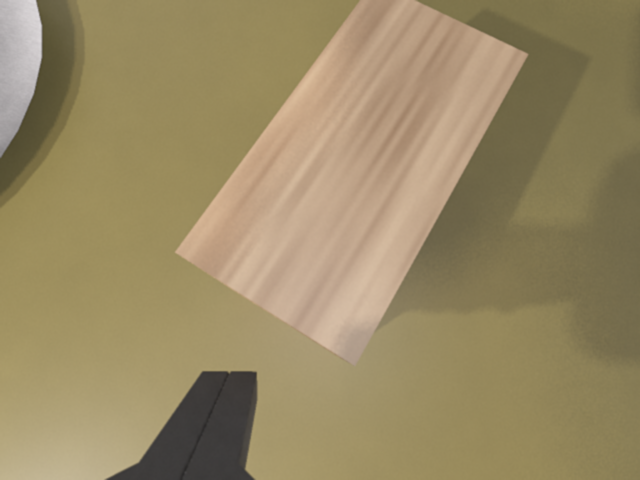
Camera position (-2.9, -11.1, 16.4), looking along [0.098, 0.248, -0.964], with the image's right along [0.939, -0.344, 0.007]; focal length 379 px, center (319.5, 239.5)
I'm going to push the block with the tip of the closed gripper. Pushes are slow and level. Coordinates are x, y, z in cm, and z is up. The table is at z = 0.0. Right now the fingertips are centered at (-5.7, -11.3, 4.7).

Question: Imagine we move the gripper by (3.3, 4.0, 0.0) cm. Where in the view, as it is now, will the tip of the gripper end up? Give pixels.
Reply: (292, 224)

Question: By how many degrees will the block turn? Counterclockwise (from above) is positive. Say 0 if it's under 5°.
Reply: -6
